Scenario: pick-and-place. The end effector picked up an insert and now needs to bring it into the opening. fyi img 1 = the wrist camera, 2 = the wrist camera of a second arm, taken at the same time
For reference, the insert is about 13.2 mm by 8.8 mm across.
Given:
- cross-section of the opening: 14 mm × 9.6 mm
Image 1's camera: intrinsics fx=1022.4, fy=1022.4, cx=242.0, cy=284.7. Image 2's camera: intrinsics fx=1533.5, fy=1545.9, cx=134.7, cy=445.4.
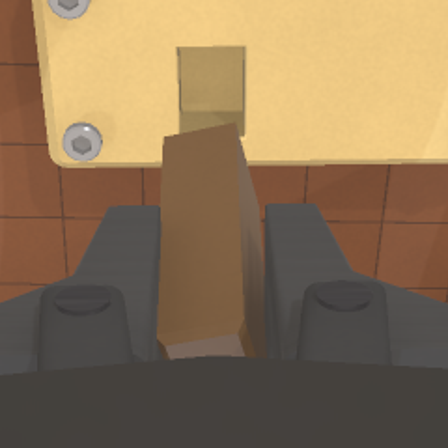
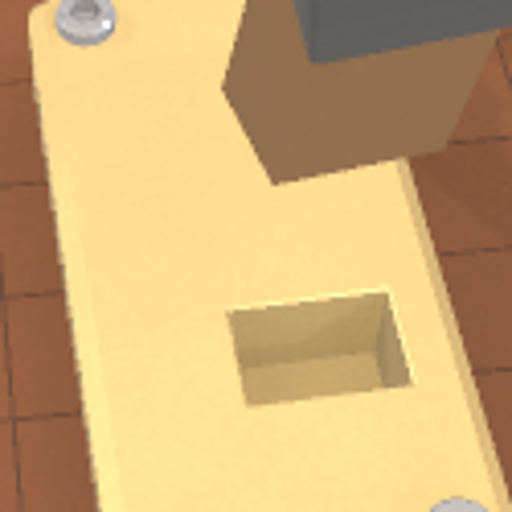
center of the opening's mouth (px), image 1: (212, 94)
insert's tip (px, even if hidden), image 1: (212, 169)
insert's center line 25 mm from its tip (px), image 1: (214, 312)
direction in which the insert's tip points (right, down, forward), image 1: [-0.03, -0.69, 0.73]
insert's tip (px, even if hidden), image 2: (329, 128)
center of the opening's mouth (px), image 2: (319, 345)
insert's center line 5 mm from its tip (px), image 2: (349, 75)
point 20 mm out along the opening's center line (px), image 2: (344, 192)
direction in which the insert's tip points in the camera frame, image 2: [-0.15, 0.52, 0.84]
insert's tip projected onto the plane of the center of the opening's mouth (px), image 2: (297, 349)
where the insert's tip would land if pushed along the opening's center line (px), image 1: (211, 81)
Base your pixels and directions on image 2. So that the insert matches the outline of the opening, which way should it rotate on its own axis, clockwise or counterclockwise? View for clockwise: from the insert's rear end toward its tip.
clockwise
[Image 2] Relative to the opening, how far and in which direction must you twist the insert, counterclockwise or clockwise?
Twist it 13.1° clockwise.
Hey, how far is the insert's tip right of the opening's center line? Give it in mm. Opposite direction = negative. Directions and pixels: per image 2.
-1.8
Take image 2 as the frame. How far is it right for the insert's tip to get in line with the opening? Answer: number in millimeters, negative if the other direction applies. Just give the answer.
1.8
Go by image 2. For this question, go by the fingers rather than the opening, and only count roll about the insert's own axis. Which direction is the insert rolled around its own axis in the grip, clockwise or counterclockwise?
counterclockwise
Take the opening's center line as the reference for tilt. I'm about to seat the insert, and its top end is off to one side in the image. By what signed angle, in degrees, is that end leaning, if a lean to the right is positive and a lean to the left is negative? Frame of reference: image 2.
8.9°
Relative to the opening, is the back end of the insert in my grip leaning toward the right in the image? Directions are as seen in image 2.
Yes
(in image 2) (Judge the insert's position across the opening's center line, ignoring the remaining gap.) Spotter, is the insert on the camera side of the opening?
Yes
